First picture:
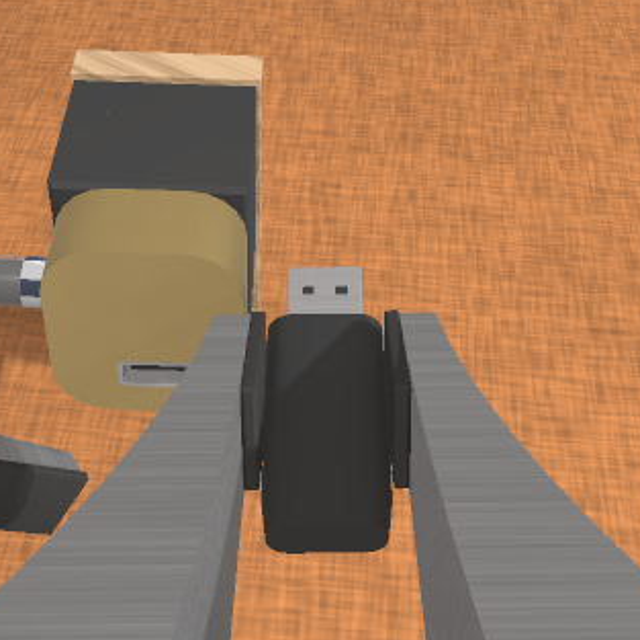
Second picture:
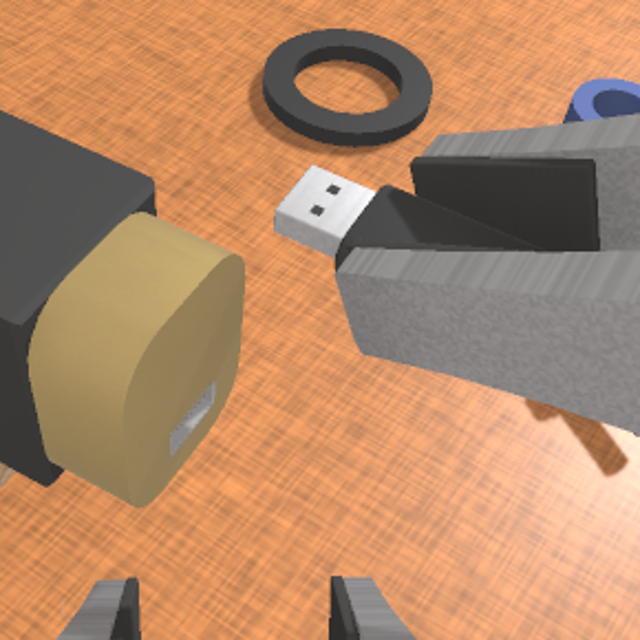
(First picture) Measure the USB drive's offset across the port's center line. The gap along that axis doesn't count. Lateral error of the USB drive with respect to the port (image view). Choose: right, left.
Right
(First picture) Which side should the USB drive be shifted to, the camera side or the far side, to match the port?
The far side, 26.7 mm.
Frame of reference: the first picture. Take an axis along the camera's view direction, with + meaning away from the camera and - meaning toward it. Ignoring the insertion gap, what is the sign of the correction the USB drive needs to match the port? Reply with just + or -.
+
